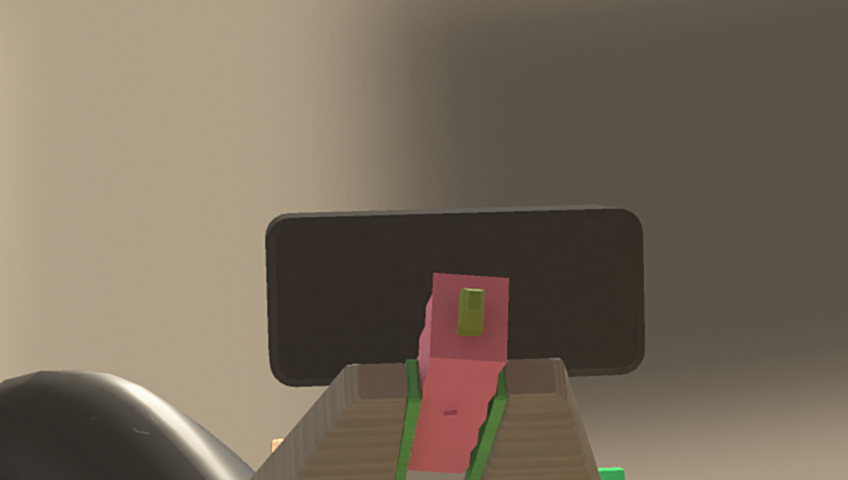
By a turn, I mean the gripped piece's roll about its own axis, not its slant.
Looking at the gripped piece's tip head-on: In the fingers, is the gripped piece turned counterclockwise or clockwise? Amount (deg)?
Clockwise, 6°

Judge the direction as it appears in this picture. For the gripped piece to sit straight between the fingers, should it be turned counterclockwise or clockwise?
Counterclockwise
